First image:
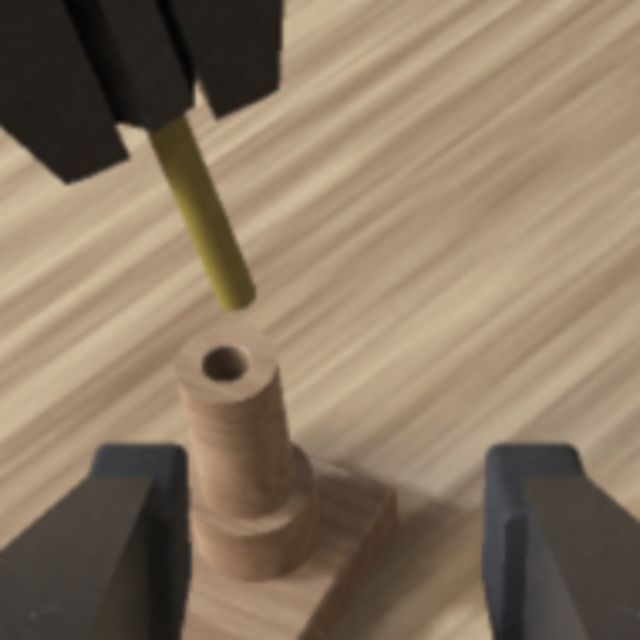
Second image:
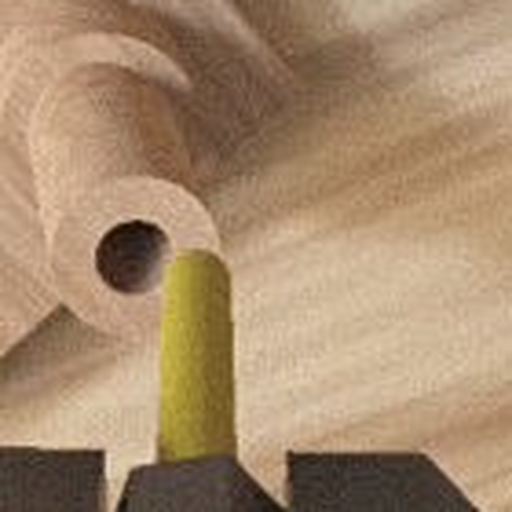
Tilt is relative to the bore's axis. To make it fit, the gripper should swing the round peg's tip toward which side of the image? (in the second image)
Left

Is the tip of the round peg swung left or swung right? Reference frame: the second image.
It's swung right.

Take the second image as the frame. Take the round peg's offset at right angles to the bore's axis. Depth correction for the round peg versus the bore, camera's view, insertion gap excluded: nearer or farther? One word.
farther

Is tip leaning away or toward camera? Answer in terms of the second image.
away

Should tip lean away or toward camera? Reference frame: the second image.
toward

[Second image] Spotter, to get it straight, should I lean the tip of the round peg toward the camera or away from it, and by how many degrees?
Toward the camera, 4°

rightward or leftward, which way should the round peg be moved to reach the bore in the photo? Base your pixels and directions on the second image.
leftward

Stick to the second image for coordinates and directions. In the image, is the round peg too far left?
No

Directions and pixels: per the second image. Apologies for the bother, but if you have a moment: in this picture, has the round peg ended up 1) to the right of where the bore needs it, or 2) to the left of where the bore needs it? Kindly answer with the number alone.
1
